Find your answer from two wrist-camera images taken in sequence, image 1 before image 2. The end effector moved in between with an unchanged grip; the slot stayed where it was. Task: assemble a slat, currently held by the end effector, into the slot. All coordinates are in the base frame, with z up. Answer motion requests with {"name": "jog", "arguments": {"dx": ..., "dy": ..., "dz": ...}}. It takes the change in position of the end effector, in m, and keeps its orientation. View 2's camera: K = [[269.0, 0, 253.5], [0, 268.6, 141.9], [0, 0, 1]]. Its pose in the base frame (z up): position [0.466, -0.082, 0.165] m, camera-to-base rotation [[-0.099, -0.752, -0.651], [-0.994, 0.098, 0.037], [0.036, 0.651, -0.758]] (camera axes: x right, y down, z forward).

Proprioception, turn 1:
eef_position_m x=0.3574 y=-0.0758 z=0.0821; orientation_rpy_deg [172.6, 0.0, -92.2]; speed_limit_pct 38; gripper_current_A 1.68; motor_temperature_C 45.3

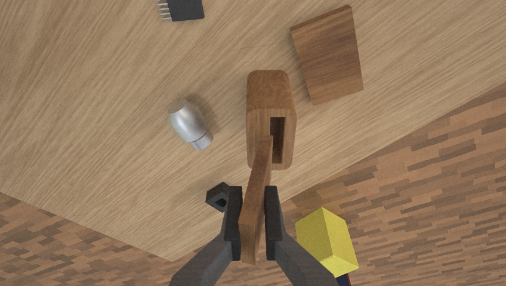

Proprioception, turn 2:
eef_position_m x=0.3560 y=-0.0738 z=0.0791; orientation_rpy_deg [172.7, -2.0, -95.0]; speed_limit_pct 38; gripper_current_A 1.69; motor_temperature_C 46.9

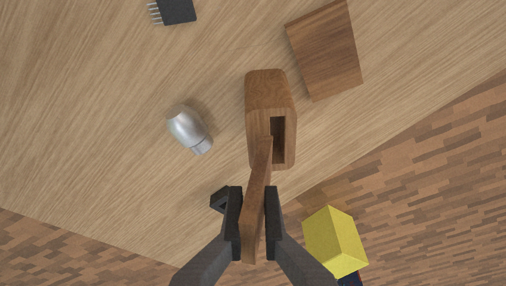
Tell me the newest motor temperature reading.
46.9 C
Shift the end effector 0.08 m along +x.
{"name": "jog", "arguments": {"dx": 0.0800, "dy": 0.0000, "dz": 0.0000}}
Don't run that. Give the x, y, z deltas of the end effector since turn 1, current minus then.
x=-0.0014 y=0.0020 z=-0.0030
